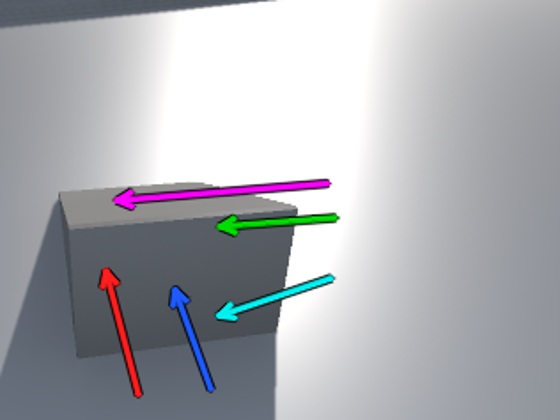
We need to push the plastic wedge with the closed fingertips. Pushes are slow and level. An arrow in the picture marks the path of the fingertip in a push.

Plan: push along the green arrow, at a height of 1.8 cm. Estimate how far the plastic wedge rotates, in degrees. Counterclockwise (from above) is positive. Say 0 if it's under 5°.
0
